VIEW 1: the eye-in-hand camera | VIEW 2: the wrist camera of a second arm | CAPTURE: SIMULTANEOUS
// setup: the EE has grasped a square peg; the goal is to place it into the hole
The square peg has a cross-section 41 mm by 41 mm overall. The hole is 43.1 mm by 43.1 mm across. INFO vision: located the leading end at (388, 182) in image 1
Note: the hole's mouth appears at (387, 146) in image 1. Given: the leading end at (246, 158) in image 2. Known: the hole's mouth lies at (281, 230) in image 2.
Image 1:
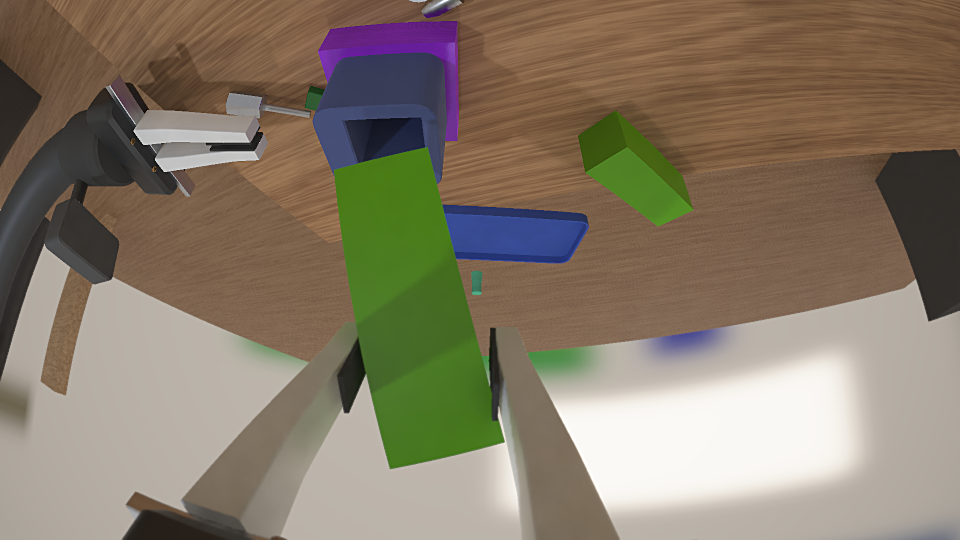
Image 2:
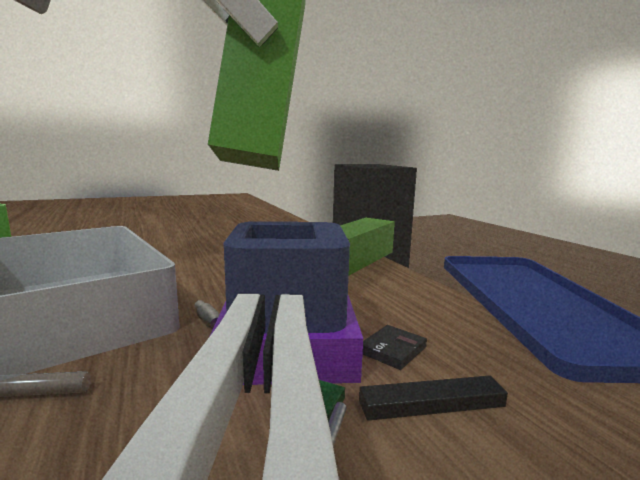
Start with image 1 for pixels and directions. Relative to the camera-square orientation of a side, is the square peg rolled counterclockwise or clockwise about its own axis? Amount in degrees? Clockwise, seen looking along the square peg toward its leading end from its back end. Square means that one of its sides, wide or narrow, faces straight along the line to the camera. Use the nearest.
counterclockwise, 4°
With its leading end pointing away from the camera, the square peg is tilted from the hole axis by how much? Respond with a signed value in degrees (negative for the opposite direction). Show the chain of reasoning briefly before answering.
If it were straight, the square peg would be seen about 53° from end-on
It's seen about 58° from end-on
Its back end leans 58 - 53 = 5° away from the camera, so its leading end points toward the camera
Answer: -5
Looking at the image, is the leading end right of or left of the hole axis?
right
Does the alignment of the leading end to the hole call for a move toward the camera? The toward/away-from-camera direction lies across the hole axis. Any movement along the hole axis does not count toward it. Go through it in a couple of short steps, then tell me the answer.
Image 1: leading end at (388, 182), hole at (387, 146)
Image 2: leading end at (246, 158), hole at (281, 230)
Let g be the gap along the axis, d the offset away from image 1's camera, and s the offset to the right in image 1
s ≈ 3.6 mm
In image 1 it looks 16.2 mm out along the axis: 0.74 g + 0.68 d - 0.01 s = 16.2
In image 2 it looks 45.8 mm out along the axis: 0.98 g - 0.07 d + 0.21 s = 45.8
Solving: g = 44.2 mm, d = -24.3 mm
Answer: no
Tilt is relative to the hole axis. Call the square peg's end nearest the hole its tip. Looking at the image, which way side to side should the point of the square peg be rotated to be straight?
Right
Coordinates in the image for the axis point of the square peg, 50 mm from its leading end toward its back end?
(408, 283)
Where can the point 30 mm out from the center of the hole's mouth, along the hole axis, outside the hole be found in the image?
(379, 187)
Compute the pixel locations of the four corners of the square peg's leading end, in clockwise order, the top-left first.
(333, 169), (427, 147), (433, 193), (356, 211)
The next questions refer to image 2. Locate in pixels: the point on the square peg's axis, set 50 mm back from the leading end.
(258, 82)
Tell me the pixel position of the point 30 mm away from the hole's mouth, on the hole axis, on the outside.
(281, 183)
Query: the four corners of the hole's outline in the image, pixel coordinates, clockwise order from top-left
(251, 223), (313, 224), (316, 238), (243, 238)
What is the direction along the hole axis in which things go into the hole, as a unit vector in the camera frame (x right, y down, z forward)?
[-0.02, 0.97, 0.24]
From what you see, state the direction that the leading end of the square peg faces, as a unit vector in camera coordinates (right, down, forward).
[-0.15, 0.99, -0.04]
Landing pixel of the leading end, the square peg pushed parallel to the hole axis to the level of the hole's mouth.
(248, 226)
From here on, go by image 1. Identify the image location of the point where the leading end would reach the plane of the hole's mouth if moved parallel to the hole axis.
(400, 117)
